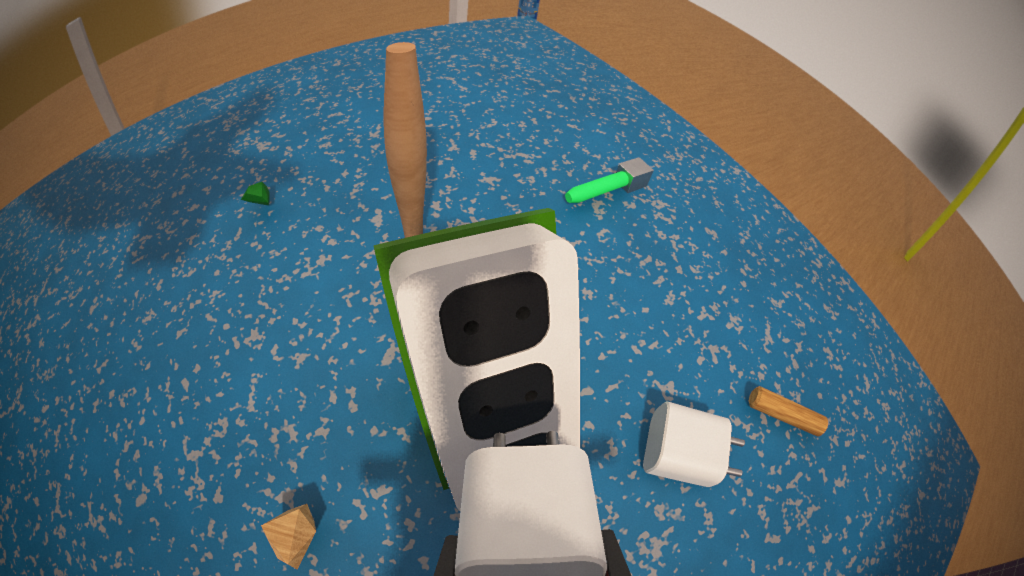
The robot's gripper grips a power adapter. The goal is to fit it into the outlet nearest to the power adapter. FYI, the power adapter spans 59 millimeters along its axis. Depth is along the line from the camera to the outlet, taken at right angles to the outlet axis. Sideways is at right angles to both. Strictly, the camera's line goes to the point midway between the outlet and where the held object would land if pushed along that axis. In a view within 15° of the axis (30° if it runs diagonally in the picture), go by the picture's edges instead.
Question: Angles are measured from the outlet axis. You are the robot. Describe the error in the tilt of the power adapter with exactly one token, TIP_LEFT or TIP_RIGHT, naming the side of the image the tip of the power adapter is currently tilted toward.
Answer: TIP_RIGHT
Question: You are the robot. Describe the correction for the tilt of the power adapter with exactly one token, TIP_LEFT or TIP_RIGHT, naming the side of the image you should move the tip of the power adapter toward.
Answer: TIP_LEFT
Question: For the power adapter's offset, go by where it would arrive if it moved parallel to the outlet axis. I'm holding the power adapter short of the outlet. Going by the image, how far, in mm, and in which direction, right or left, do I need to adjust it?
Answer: 1 mm, right
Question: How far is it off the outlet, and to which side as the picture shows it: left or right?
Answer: 1 mm to the left
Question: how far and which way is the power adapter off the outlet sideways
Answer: 1 mm left
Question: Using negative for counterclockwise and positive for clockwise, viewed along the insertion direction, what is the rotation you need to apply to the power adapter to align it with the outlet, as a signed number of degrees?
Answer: -3°
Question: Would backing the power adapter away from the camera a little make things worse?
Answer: Yes
